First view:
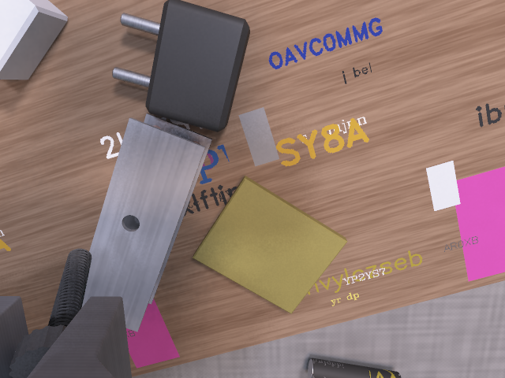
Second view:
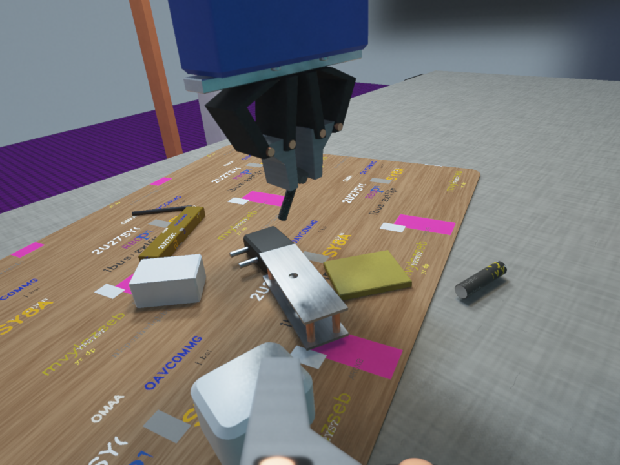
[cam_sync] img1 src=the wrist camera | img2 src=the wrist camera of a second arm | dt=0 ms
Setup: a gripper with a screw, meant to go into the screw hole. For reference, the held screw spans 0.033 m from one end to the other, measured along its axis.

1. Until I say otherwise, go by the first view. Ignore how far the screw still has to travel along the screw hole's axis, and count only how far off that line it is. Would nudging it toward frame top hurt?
Yes
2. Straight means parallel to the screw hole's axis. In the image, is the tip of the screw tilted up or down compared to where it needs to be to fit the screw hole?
up
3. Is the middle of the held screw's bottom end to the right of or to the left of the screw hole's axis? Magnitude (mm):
0.8 mm right
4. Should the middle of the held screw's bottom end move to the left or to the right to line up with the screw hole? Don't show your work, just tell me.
left
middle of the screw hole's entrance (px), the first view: [130, 223]
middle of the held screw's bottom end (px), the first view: [80, 256]
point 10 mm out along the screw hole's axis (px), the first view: [121, 233]
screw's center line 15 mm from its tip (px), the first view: [69, 298]
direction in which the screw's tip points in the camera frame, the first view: [-0.24, -0.51, 0.83]
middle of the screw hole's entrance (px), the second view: [293, 275]
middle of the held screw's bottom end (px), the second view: [282, 218]
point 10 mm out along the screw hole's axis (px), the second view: [292, 263]
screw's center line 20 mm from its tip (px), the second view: [290, 190]
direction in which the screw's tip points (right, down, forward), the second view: [-0.30, 0.83, 0.47]
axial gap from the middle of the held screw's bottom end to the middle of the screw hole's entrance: 40.4 mm
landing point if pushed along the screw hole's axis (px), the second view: [287, 271]
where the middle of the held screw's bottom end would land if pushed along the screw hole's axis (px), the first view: [131, 207]
